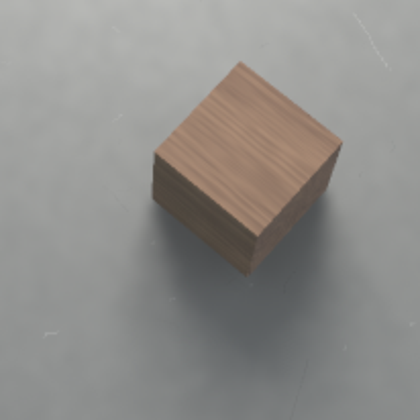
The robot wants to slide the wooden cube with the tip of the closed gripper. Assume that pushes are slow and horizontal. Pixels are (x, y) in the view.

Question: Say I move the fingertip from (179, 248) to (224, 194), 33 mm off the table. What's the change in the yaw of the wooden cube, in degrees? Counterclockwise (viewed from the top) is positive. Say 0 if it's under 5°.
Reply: 0
